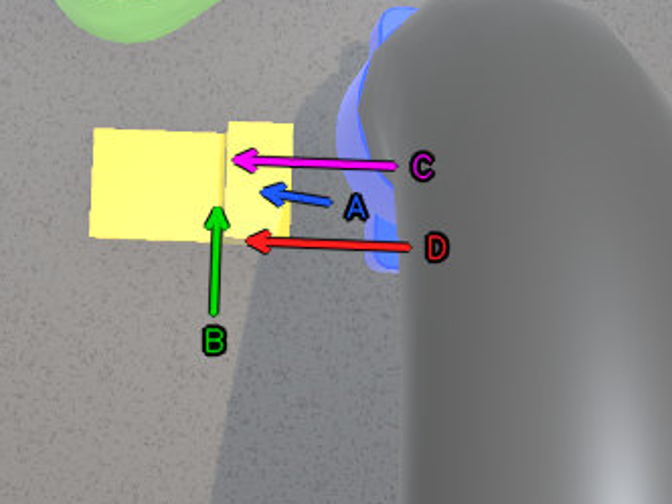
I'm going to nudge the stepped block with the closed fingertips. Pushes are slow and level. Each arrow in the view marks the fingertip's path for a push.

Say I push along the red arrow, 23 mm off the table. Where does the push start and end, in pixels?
From (407, 247) to (250, 241)

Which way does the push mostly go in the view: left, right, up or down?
left

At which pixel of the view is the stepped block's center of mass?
(219, 186)

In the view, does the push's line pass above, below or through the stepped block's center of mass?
Below it

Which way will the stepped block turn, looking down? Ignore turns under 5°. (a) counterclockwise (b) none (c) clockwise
c
